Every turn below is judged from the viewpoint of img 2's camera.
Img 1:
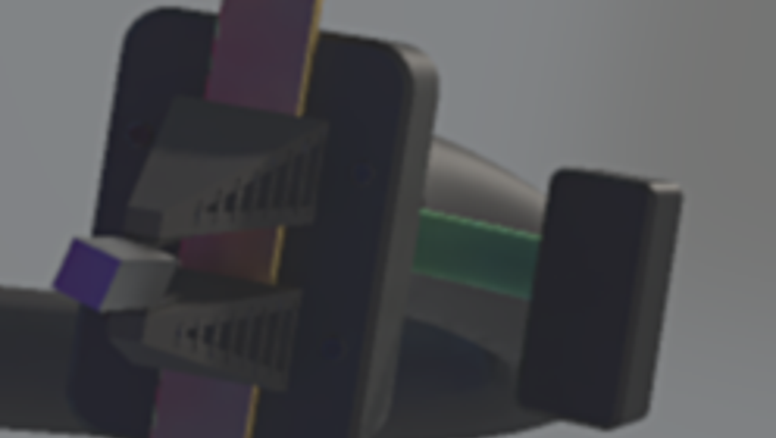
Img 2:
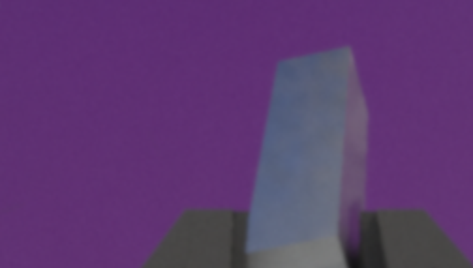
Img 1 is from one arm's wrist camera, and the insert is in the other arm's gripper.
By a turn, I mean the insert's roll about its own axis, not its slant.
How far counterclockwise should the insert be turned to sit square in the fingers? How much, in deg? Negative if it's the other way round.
-15
